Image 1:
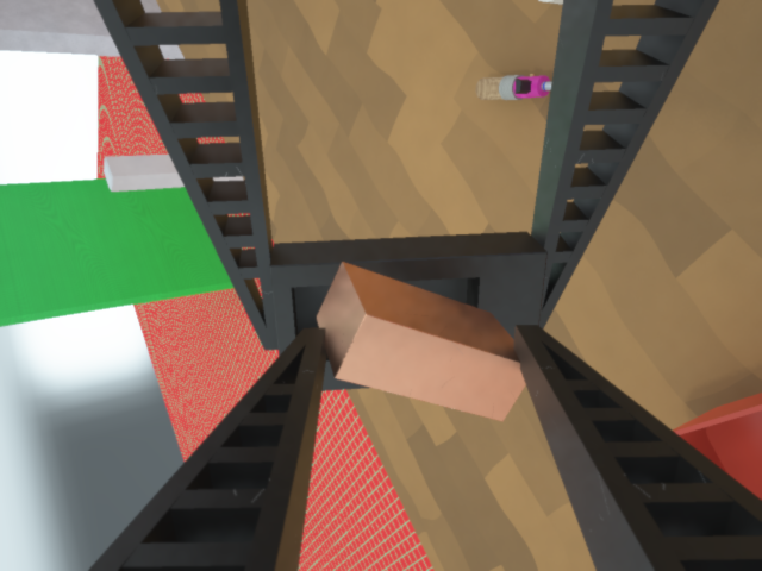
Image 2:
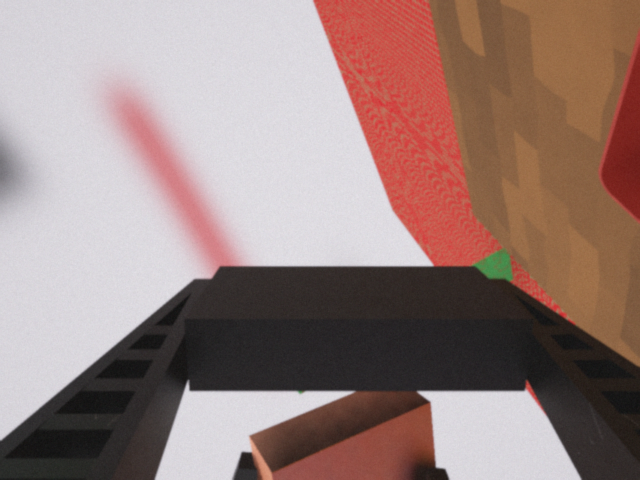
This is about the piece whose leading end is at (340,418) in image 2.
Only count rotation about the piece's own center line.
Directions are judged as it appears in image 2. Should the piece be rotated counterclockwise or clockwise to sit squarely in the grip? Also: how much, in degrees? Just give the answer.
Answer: clockwise, 27 degrees
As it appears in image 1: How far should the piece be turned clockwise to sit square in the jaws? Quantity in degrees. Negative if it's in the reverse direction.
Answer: -27
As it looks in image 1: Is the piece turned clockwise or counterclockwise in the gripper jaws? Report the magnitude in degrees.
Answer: clockwise, 27 degrees
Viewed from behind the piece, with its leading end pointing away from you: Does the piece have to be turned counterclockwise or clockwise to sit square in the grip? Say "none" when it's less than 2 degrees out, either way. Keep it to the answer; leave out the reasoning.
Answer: counterclockwise
